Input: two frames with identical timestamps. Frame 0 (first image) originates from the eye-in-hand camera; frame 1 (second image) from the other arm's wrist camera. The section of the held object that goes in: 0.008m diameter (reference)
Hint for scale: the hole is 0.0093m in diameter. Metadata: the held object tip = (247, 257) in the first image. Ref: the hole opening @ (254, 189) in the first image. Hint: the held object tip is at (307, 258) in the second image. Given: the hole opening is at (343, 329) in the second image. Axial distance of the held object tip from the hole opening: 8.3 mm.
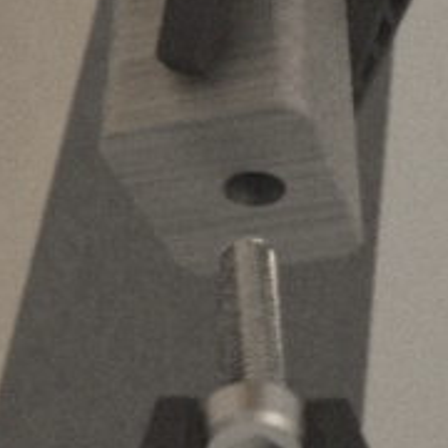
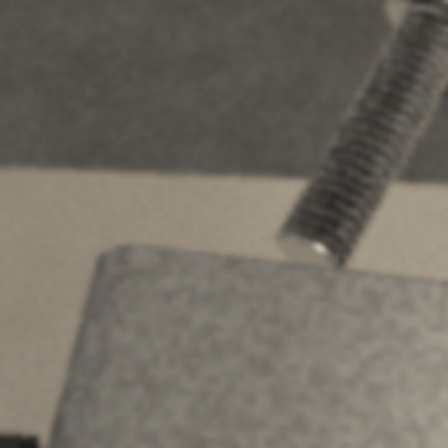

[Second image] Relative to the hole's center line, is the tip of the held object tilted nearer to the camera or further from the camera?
further
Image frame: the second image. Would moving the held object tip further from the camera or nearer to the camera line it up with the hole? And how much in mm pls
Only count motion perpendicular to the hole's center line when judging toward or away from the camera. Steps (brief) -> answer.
The second image: tip at (307, 258), hole at (343, 329)
The first image: tip at (247, 257), hole at (254, 189)
Let g be the gap along the axis, d the offset away from the second image's camera, and s the offset to the right in the second image
s ≈ -4.4 mm
In the second image it looks 6.3 mm out along the axis: 0.9 g - 0.44 d - 0.01 s = 6.3
In the first image it looks -1.0 mm across the axis (right is positive): -0.93 d - 0.36 s = -1.0
Solving: g = 8.3 mm, d = 2.8 mm
=> 2.8 mm nearer
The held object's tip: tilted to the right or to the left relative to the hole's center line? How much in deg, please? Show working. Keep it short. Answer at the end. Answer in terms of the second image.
Tip at (307, 258)
30 mm back along its center line: (436, 28)
If it were straight, that would be at (344, 26)
The difference has a component of 90.9 px to the right
At about 9.13 px/mm, that's 90.9 / 9.13 = 10.0 mm
Its rear end leans asin(10.0 / 30) = 19° that way, so its tip points to the left
=> 19 degrees left
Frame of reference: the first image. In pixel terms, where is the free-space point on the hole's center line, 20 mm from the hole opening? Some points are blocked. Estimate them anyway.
(254, 316)
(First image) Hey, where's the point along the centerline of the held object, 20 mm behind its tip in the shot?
(250, 357)
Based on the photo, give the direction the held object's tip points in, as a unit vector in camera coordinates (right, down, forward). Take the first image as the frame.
[-0.01, -0.50, 0.87]
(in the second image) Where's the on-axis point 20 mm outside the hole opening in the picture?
(367, 153)
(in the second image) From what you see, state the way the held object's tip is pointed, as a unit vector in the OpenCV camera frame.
[-0.49, 0.77, -0.40]
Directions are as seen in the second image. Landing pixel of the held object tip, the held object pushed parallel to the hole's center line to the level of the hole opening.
(295, 334)
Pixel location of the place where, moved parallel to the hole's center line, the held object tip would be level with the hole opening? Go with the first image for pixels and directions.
(247, 208)
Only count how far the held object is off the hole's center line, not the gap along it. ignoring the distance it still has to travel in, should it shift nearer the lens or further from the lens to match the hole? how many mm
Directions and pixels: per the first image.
nearer the lens, 5.1 mm
